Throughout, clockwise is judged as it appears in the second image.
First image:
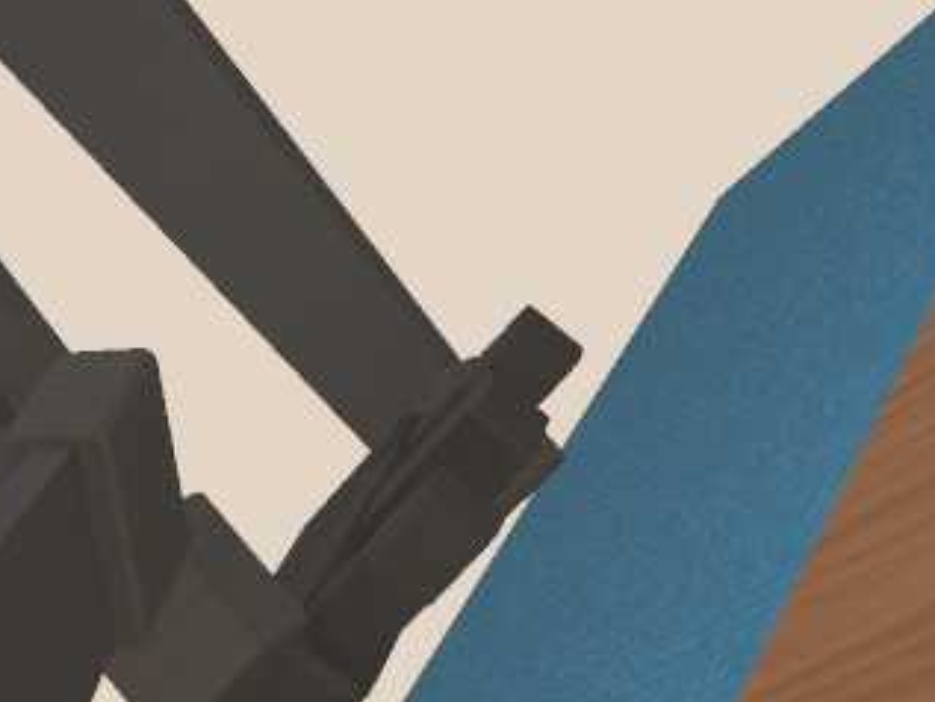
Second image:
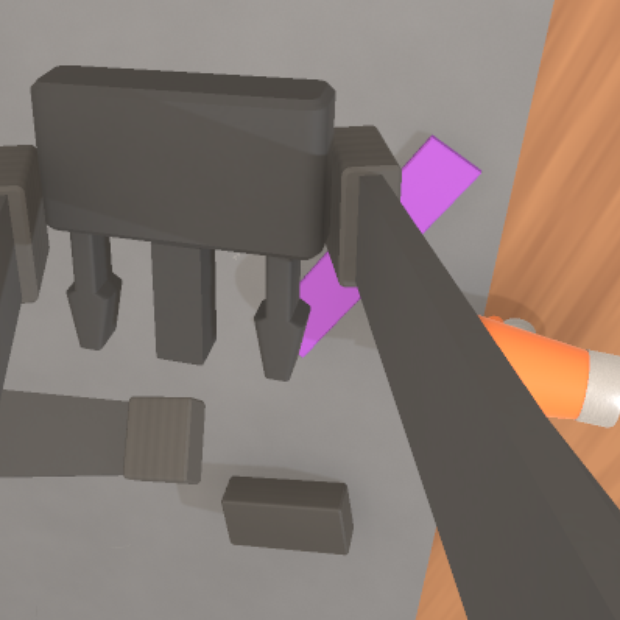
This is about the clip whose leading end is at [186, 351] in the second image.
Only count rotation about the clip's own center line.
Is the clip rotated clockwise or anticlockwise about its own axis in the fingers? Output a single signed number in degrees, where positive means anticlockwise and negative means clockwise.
-19
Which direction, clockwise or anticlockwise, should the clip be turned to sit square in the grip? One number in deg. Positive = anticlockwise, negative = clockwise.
19
